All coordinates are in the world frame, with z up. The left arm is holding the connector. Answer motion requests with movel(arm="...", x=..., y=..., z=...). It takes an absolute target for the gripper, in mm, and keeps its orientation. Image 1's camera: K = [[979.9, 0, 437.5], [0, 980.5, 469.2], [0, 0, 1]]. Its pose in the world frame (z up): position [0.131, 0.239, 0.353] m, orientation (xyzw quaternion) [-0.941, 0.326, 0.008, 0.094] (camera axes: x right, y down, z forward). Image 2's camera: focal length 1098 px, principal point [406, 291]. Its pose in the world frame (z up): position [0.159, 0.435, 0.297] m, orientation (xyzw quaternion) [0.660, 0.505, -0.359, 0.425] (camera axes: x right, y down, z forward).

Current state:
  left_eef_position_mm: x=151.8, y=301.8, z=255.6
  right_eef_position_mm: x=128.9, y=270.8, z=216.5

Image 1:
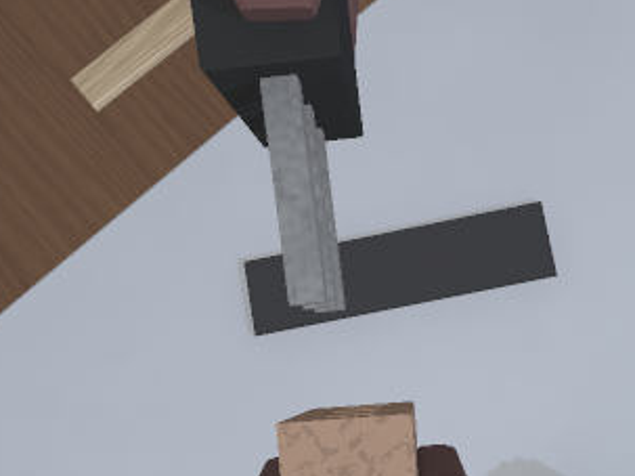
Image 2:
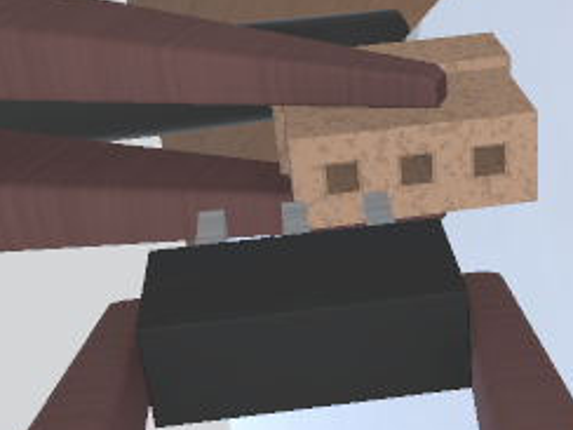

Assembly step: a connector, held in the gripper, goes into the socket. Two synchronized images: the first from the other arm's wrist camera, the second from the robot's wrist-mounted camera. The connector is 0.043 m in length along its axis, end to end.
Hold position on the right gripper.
movel(arm="right", x=128.9, y=270.8, z=216.5)
